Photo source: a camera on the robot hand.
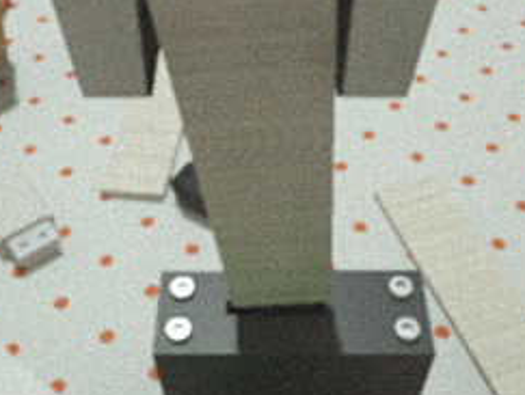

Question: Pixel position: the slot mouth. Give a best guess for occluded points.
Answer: (276, 307)

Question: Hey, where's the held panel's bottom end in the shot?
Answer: (281, 297)

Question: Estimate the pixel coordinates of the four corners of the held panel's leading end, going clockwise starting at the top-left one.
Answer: (233, 293), (330, 288), (331, 302), (233, 307)

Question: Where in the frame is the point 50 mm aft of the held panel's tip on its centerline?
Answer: (265, 167)

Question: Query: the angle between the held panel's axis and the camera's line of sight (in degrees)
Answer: 24°

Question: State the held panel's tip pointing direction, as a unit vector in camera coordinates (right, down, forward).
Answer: [0.10, 0.54, 0.83]

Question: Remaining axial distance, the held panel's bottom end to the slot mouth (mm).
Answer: 3 mm

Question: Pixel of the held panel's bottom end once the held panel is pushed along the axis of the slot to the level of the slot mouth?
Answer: (281, 304)

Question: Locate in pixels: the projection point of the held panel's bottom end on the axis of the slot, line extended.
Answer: (276, 300)

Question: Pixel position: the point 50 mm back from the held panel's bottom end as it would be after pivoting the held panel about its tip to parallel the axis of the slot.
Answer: (284, 133)

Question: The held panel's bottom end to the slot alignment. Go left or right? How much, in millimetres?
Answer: Left, 1 mm

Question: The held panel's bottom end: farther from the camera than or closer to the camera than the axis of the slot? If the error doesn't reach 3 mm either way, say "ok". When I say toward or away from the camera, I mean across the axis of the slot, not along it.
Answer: ok

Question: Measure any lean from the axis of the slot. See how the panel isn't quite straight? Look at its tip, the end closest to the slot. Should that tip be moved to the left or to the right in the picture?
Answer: Left

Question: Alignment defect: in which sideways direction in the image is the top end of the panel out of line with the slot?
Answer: Left

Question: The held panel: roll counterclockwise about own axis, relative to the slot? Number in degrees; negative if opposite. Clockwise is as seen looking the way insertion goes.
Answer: 1

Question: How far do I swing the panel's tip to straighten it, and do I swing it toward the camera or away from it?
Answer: 8°, toward the camera
